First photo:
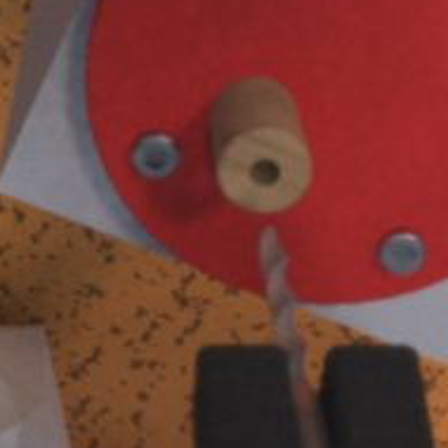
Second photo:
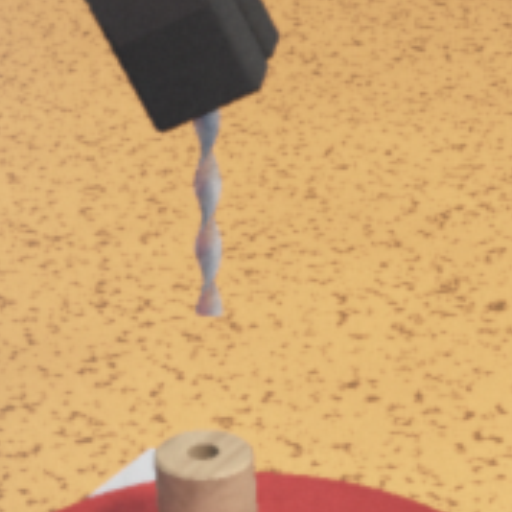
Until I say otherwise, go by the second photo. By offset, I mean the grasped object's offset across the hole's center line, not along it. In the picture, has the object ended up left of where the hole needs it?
No

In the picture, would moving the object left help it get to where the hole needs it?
Yes

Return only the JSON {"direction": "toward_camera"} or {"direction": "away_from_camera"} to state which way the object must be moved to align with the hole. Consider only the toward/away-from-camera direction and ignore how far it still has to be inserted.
{"direction": "toward_camera"}

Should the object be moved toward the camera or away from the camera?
toward the camera

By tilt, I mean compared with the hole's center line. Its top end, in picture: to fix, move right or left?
left

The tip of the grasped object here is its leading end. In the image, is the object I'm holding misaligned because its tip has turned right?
No
